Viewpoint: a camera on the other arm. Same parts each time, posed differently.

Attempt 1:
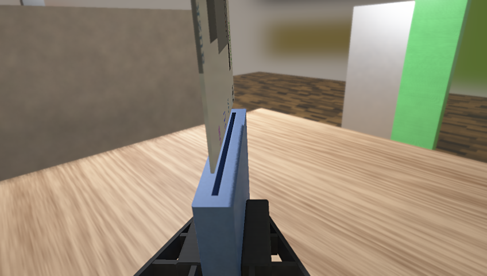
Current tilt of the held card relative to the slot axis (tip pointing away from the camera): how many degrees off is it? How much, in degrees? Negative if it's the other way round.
0
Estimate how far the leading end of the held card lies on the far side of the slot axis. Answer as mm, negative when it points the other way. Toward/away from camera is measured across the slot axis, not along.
0
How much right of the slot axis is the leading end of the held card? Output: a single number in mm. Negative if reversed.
0
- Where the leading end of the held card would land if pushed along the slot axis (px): (227, 142)

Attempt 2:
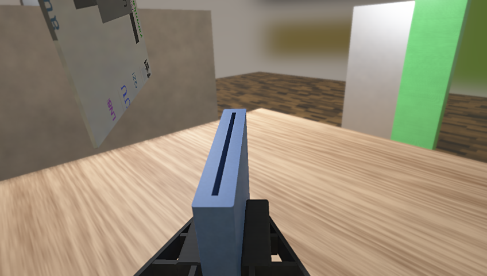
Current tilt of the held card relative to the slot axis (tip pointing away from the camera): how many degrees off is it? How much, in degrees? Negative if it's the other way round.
4
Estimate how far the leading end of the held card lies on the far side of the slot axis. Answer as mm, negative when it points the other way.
8
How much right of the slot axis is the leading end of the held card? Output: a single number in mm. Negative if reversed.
-27
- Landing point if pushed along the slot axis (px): (141, 145)

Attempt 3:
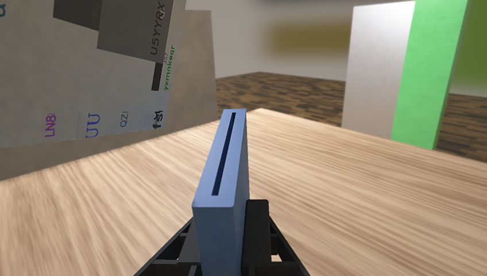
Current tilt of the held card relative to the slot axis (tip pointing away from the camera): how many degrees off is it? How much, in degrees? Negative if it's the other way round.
-9
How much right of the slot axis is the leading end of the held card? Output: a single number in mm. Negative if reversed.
-35
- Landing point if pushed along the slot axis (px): (111, 162)

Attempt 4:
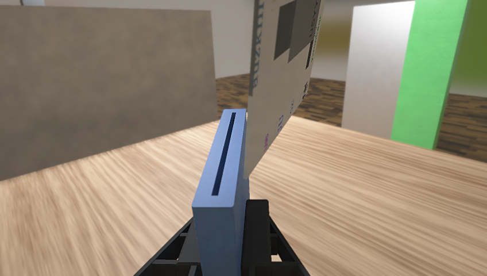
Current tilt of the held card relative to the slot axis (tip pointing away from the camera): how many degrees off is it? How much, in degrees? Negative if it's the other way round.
10
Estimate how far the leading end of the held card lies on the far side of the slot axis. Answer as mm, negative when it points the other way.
1
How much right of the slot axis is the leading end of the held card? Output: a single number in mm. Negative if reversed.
18
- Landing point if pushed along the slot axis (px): (281, 139)

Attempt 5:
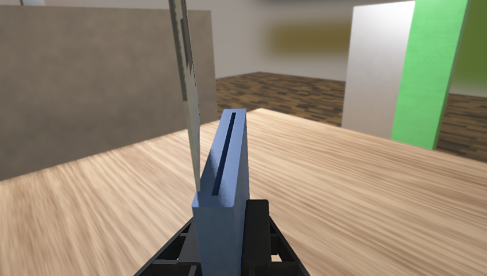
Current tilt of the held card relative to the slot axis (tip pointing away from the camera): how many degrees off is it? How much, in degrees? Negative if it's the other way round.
0
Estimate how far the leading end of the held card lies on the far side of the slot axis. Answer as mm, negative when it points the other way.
2
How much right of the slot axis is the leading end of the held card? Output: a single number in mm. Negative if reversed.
-9
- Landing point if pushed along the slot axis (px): (198, 142)

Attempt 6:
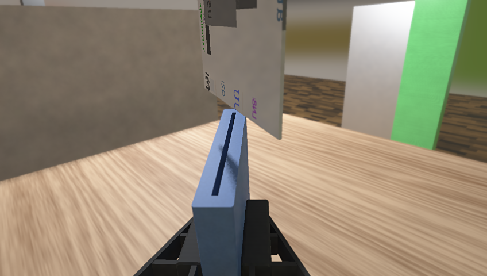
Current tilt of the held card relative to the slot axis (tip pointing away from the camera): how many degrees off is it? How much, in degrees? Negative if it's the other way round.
-2
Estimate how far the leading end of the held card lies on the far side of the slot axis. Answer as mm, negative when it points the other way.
0
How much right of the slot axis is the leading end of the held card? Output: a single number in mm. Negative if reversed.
3
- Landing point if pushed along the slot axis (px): (235, 142)

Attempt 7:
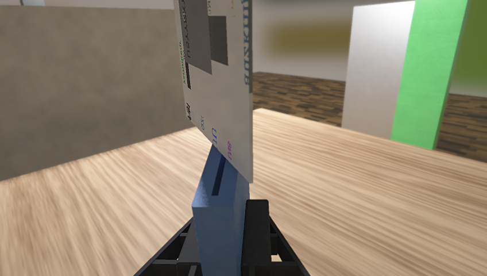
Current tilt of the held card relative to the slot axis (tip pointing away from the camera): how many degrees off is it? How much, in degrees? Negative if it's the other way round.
-1
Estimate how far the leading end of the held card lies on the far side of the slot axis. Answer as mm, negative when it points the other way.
1
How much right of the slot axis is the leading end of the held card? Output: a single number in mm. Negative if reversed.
-5
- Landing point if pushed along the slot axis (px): (211, 142)

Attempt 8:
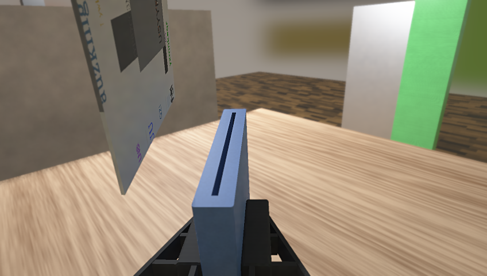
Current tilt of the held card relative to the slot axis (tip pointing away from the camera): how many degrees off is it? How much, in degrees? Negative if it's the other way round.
9
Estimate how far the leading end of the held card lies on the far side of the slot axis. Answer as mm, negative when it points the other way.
6
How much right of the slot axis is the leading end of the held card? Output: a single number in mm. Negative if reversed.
-22
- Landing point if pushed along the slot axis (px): (157, 144)
